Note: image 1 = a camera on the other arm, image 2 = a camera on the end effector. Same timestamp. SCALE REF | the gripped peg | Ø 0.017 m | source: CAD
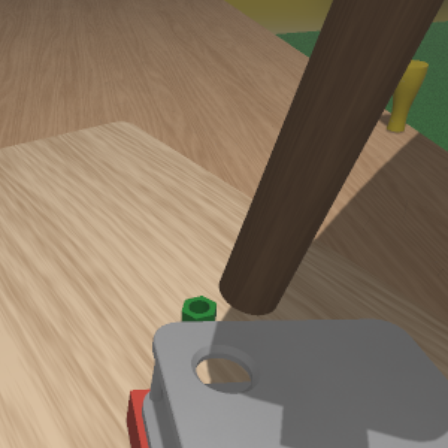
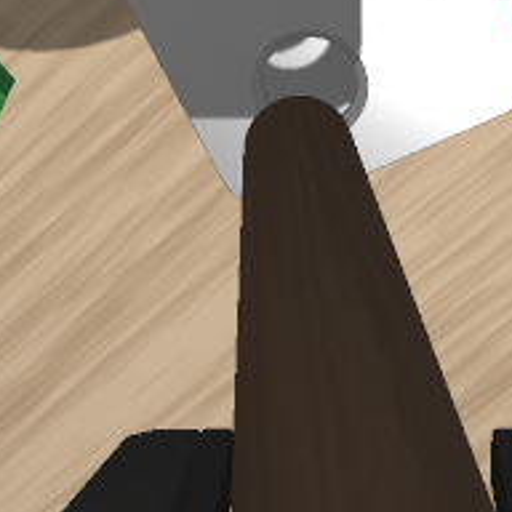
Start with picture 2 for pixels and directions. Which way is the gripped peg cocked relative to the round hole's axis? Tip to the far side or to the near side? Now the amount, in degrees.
7° to the far side
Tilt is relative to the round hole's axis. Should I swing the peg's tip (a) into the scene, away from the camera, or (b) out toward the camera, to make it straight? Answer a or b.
b
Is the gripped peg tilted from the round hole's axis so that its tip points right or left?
Left
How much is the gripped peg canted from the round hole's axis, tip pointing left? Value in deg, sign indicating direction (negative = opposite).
6
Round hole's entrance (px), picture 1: [225, 368]
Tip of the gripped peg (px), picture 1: [248, 292]
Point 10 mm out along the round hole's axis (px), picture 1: [233, 343]
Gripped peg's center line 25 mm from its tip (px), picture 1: [284, 217]
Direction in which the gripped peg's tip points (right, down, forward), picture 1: [-0.23, 0.64, 0.73]
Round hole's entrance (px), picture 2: [309, 86]
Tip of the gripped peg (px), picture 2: [298, 149]
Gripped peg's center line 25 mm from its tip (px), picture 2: [308, 207]
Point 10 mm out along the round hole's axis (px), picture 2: [306, 106]
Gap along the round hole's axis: 28.6 mm
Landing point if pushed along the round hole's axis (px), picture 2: [309, 86]
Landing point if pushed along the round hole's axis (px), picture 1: [225, 367]
